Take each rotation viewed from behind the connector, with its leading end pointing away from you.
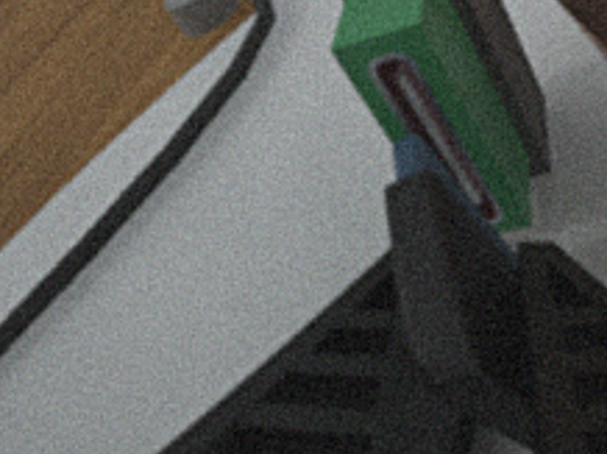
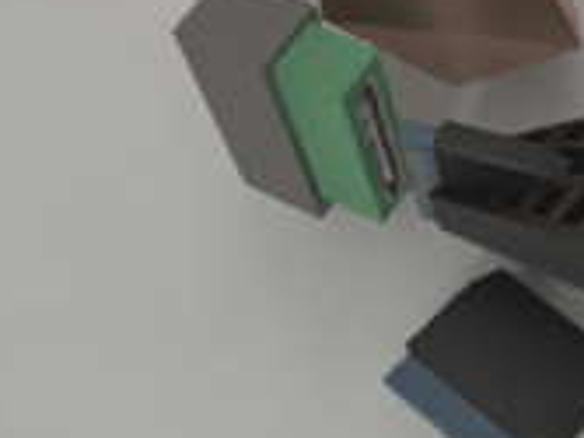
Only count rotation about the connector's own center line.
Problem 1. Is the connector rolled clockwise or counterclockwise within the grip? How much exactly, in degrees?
Counterclockwise, 24 degrees
